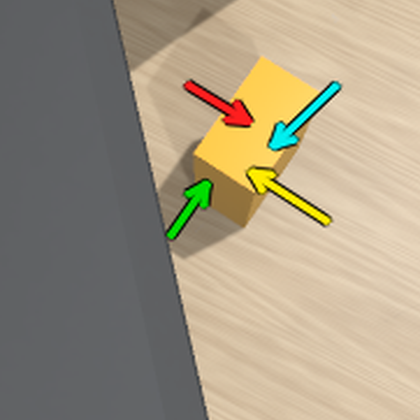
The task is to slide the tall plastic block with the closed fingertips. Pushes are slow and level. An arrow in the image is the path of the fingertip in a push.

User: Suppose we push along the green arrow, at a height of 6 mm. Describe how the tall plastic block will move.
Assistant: It slides, and turns clockwise by about 35° (seen from above).

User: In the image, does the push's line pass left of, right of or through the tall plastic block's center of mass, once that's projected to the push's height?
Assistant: Left of it

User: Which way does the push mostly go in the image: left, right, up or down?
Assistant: up

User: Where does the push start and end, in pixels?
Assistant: From (171, 235) to (206, 184)
